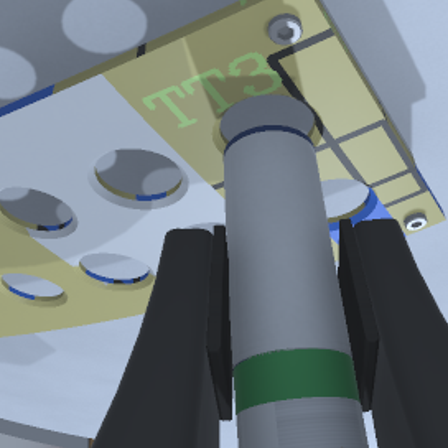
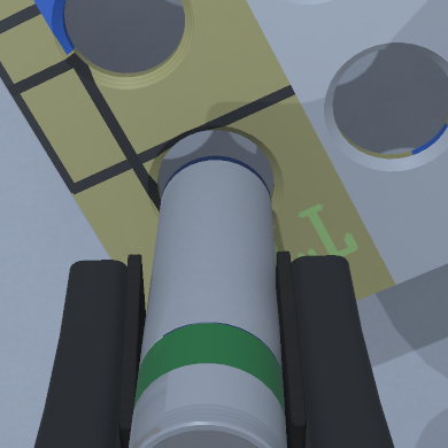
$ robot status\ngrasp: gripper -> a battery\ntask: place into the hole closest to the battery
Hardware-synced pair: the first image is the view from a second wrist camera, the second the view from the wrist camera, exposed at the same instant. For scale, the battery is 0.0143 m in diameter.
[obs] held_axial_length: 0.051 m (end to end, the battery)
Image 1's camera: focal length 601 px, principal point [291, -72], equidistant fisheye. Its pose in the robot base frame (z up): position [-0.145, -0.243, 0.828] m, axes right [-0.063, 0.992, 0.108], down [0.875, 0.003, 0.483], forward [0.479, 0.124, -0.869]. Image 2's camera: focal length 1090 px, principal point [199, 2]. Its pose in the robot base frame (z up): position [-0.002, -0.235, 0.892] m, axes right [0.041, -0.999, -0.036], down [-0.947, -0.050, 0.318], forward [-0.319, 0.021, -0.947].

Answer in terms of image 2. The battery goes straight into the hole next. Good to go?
Yes. It's lined up and straight, so slide it straight in.
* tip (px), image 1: [269, 153]
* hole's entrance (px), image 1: [268, 133]
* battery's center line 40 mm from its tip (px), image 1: [297, 399]
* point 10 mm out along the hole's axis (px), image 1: [273, 182]
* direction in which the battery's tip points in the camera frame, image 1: [-0.10, -0.48, 0.87]
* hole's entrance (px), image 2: [215, 187]
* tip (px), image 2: [216, 204]
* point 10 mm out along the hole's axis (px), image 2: [213, 226]
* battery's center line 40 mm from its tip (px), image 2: [209, 414]
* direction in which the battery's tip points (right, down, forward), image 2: [0.03, -0.32, 0.95]
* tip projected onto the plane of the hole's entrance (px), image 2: [216, 188]
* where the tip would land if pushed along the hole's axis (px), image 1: [267, 133]
